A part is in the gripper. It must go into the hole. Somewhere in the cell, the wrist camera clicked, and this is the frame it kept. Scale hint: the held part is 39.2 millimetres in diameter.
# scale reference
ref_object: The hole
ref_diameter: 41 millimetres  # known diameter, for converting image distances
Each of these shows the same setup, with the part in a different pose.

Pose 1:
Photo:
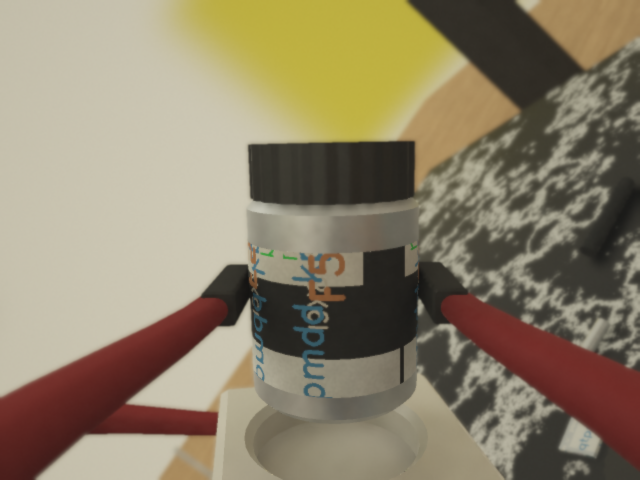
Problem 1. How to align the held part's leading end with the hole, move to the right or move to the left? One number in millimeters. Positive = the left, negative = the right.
0.0
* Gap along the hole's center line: 11.7 mm

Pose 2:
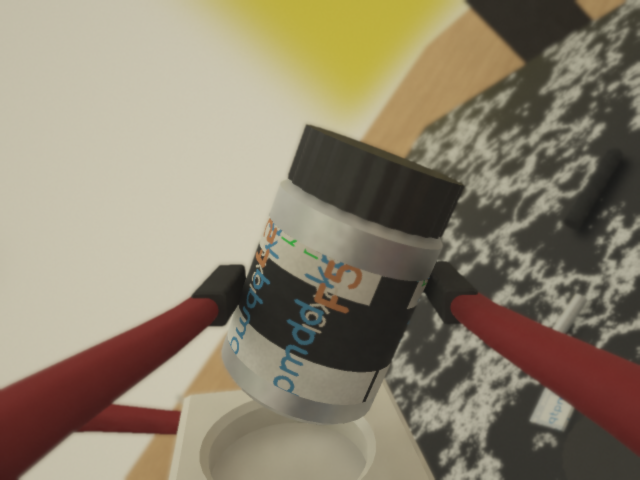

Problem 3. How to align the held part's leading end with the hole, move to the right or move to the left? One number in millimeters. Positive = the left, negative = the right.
+2.5
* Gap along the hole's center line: 18.8 mm

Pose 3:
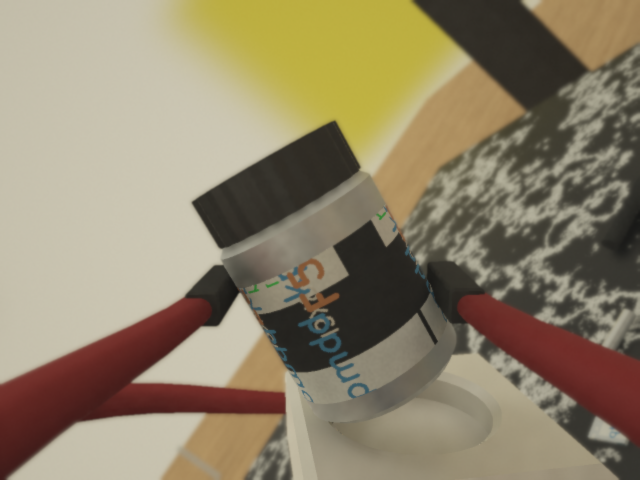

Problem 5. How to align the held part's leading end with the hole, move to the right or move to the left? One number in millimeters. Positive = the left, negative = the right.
-5.9
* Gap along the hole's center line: 10.4 mm

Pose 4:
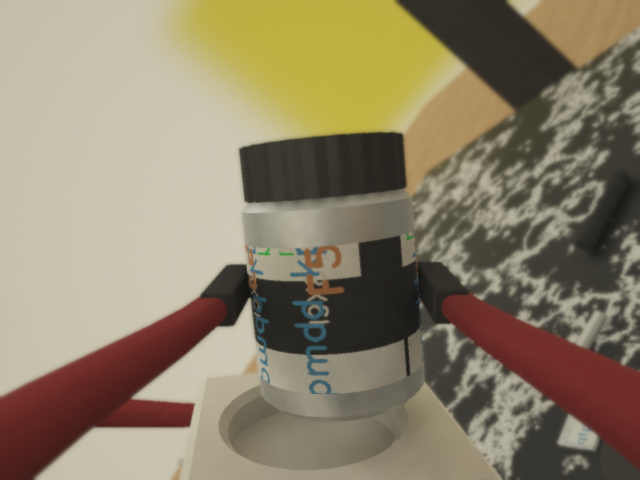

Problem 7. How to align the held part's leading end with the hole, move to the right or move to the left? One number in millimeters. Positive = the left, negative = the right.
+7.3
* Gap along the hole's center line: 5.9 mm

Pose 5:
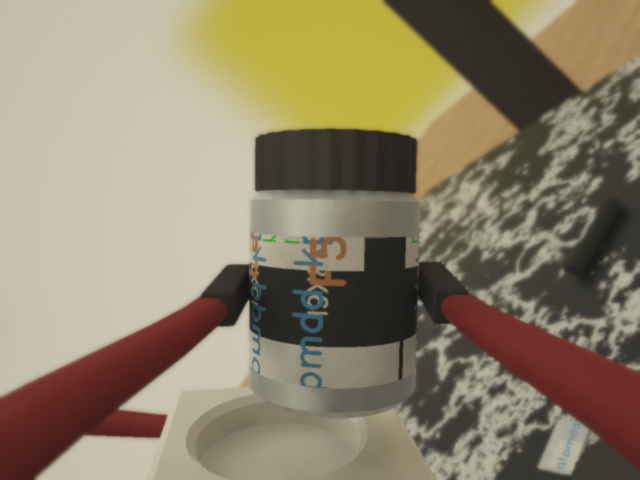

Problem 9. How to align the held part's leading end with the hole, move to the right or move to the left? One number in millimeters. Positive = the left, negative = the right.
+13.1
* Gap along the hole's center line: 12.8 mm

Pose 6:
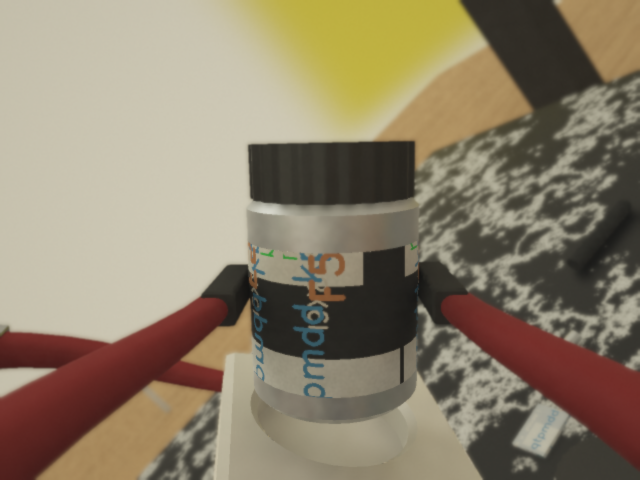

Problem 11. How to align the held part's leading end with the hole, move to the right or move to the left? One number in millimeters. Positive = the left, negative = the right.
-0.8
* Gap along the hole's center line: 12.4 mm

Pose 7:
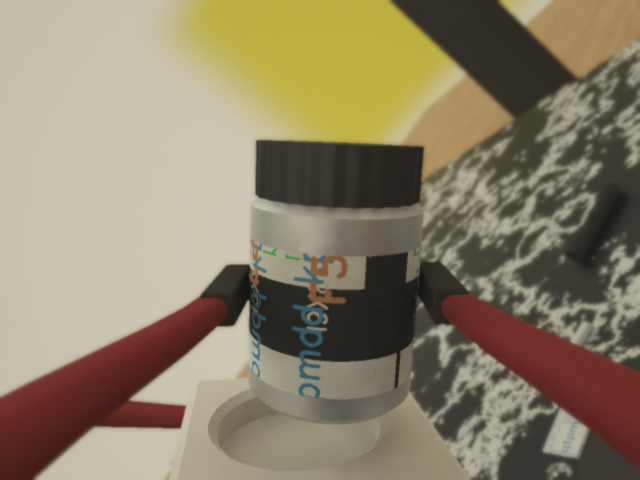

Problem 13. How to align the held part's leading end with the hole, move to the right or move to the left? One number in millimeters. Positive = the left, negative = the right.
+7.6
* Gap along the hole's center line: 9.6 mm

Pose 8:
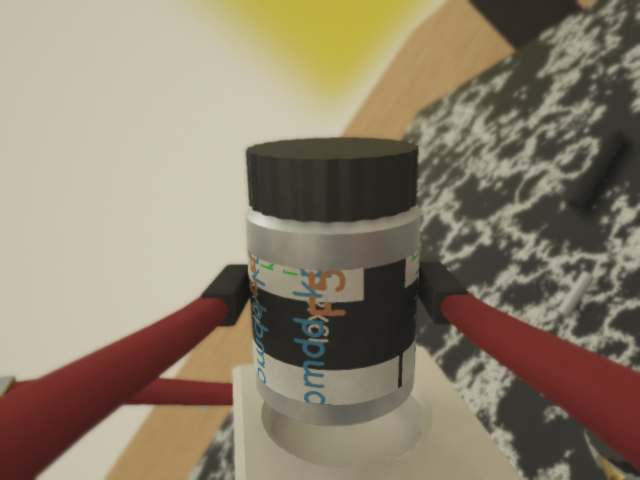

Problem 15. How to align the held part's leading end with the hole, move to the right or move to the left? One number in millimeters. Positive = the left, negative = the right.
-3.0
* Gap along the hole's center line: 10.8 mm
